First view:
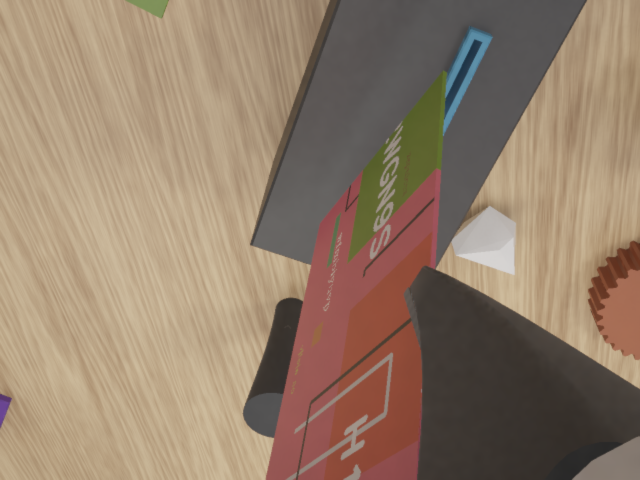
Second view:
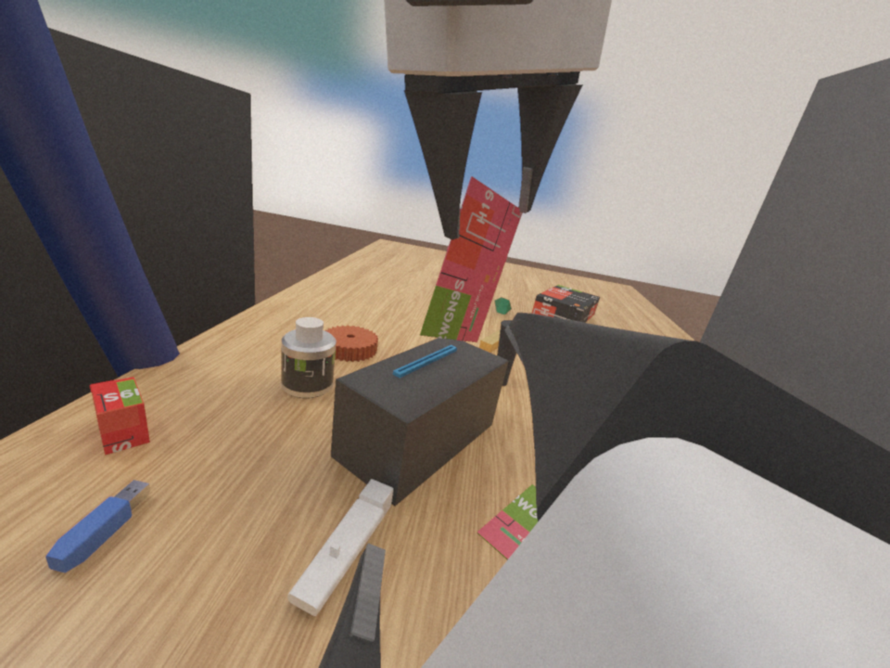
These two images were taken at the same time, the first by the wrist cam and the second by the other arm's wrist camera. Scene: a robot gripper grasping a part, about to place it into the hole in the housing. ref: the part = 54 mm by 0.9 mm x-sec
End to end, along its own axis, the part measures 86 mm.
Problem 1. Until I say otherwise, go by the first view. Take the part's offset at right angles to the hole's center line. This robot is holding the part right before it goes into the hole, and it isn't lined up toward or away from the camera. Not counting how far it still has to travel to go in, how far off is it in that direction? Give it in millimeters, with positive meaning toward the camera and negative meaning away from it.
+7 mm
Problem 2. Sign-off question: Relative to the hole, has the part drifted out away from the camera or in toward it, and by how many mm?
In toward the camera, 7 mm
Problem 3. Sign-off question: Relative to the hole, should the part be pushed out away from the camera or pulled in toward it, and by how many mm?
Out away from the camera, 7 mm
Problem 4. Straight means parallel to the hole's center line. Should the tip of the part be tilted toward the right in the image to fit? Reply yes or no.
no
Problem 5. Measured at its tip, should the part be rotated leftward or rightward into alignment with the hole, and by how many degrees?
Leftward, 7°
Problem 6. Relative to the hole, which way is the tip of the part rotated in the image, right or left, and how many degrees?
Right, 7 degrees
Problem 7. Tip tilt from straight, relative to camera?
15° toward the camera.
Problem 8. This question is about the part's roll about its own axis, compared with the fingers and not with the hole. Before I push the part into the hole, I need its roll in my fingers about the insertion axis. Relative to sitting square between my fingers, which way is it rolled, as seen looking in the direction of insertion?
Counterclockwise
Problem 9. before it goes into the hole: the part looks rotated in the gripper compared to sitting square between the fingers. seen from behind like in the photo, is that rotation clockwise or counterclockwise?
counterclockwise
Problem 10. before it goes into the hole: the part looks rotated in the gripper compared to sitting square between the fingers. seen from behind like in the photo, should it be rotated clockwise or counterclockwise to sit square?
clockwise
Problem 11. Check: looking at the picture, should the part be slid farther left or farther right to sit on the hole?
Farther right
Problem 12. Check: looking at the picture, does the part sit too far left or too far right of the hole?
Too far left
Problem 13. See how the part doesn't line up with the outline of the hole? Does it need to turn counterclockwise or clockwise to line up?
counterclockwise
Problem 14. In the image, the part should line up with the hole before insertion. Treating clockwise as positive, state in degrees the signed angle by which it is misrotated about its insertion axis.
+9°
